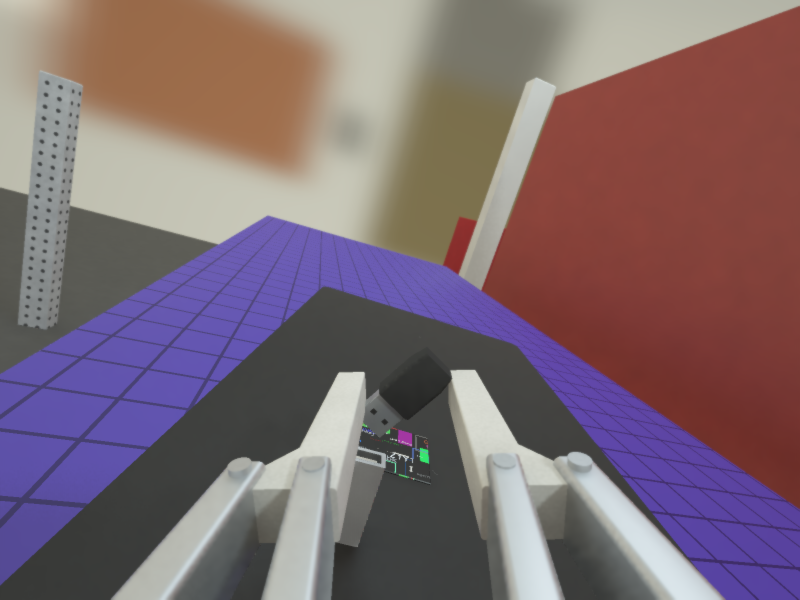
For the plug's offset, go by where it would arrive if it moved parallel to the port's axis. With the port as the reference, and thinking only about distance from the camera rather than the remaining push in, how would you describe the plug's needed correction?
Further from the camera
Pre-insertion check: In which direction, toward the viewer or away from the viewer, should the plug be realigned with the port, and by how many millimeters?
Away from the viewer, 4.9 mm
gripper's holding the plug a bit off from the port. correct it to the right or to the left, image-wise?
to the right
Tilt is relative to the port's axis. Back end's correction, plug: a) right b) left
b
